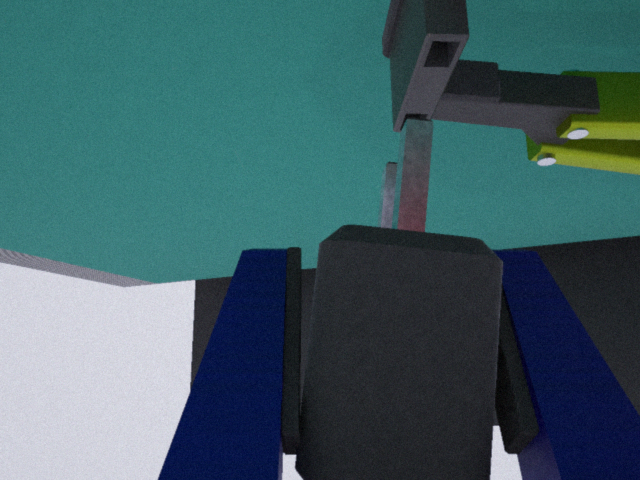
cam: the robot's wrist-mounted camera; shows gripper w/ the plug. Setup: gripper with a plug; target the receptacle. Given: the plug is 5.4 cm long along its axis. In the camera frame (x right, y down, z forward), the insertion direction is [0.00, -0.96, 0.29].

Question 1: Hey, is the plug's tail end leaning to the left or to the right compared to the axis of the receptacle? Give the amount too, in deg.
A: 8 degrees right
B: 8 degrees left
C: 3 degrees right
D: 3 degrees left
B
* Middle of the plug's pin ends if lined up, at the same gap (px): (430, 152)
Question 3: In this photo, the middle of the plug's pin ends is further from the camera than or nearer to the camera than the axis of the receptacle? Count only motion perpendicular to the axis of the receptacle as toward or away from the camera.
Nearer
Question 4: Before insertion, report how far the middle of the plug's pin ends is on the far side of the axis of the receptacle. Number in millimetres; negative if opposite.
-2.5
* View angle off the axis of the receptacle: 58 degrees
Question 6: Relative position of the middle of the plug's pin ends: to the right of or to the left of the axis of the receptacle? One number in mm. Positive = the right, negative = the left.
-4.4
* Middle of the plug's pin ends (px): (404, 148)
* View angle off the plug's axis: 71 degrees
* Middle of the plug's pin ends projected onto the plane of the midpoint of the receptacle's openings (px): (401, 87)
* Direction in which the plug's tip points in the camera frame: [0.11, -0.98, 0.15]
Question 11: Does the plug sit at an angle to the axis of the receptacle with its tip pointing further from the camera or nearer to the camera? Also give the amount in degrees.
Nearer, 7 degrees
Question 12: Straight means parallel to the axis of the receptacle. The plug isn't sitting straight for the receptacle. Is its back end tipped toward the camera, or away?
Away
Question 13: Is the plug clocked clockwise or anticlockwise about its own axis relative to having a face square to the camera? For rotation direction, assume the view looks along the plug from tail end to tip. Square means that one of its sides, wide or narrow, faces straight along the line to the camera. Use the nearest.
Clockwise
